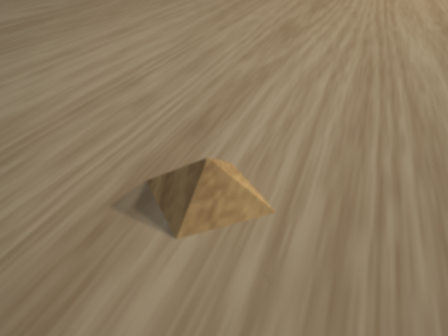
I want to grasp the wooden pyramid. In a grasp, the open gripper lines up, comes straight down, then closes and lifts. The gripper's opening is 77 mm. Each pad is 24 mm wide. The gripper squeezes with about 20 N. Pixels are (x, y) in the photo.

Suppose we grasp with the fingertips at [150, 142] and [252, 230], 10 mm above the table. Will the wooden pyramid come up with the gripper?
No.
